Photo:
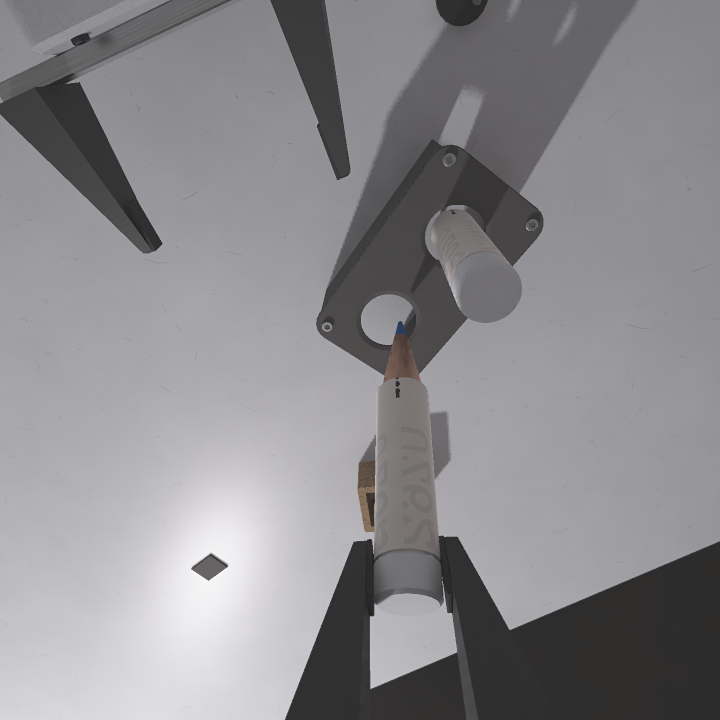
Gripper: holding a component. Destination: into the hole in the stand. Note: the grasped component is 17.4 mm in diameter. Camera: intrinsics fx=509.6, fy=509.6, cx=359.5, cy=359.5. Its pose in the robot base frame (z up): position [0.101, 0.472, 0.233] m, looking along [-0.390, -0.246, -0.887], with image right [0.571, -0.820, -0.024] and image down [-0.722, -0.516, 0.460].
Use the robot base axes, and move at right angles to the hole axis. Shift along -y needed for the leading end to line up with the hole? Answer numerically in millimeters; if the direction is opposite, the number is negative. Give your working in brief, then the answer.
Move right ≈ -4.6 mm, along [0.66, -0.75, 0.00]
Move to the far side ≈ 1.7 mm, along [-0.75, -0.66, 0.00]
y: -4.6 × -0.75 + 1.7 × -0.66 = 2.3 mm
Answer: -2.3
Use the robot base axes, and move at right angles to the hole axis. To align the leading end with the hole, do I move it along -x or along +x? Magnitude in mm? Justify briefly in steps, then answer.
Move right ≈ -4.6 mm, along [0.66, -0.75, 0.00]
Move to the far side ≈ 1.7 mm, along [-0.75, -0.66, 0.00]
x: -4.6 × 0.66 + 1.7 × -0.75 = -4.3 mm
Answer: -x, 4.3 mm
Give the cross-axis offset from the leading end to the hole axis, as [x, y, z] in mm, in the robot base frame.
[-4.3, 2.3, 0.0]
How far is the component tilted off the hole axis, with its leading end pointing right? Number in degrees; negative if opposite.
3
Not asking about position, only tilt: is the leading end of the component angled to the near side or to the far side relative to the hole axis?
near side
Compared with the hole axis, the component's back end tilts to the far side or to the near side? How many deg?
far side, 18°
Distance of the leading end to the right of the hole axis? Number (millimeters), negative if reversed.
4.6
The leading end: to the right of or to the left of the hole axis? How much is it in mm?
right, 4.6 mm
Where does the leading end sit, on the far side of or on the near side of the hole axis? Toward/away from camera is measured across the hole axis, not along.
near side
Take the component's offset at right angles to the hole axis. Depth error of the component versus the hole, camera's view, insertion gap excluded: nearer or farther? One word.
nearer
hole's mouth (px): (388, 321)
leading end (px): (400, 322)
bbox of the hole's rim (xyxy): [360, 295, 416, 346]
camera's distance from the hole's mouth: 20.6 cm
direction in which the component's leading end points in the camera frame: [0.04, -0.71, 0.70]
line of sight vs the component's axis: 41°
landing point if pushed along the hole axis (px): (399, 316)
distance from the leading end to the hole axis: 4.9 mm
